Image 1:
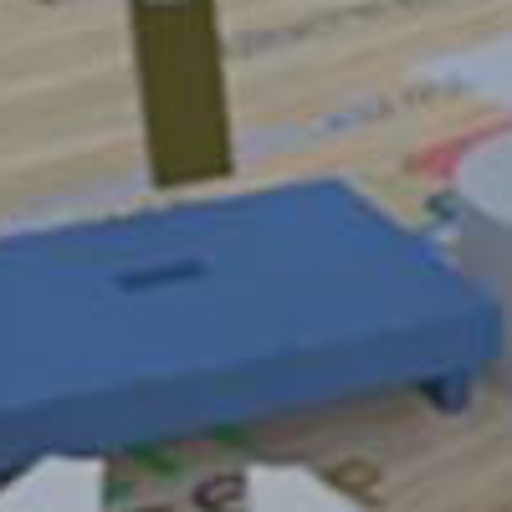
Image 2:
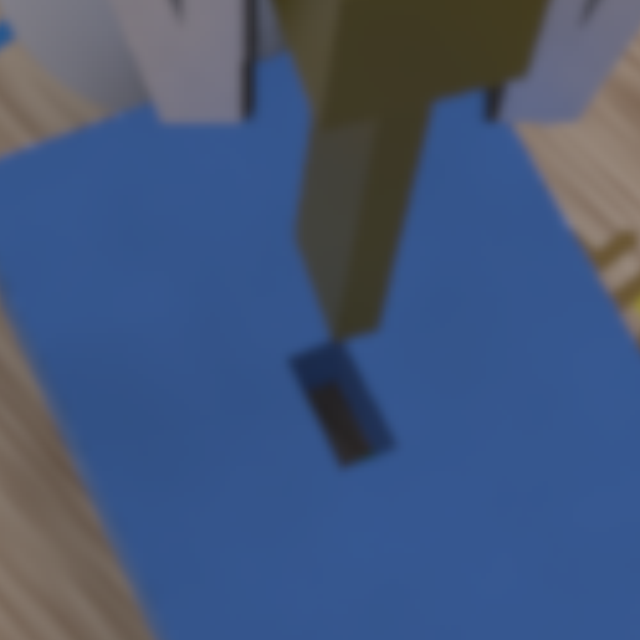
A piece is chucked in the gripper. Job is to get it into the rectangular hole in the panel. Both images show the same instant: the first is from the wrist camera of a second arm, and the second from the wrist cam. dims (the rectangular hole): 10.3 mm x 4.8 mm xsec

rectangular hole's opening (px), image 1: (162, 275)
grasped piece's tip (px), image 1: (192, 178)
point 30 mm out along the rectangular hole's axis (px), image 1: (147, 19)
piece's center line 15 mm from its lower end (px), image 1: (176, 50)
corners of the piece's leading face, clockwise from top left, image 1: (148, 181), (227, 165), (235, 176), (156, 192)
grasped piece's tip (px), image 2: (335, 283)
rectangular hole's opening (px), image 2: (341, 402)
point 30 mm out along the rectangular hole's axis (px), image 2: (368, 187)
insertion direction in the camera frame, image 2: [0.00, 0.37, 0.93]
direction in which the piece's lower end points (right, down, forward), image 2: [-0.03, 0.31, 0.95]
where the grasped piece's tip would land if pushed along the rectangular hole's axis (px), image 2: (327, 357)
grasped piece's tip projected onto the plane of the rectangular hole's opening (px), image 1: (196, 271)

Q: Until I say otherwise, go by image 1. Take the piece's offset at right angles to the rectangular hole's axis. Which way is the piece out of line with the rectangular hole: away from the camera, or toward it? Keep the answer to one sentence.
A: It is out of line away from the camera.

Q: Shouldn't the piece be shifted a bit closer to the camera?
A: Yes

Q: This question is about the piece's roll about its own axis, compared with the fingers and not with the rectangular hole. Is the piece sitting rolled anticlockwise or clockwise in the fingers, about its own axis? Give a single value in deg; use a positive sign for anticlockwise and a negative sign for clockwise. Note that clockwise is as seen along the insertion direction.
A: 18

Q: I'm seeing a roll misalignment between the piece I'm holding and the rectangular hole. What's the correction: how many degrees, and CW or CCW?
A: 6° CCW

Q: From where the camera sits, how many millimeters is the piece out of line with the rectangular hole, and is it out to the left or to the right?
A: 3.9 mm, to the right

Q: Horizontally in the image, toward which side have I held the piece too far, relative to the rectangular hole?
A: The right.
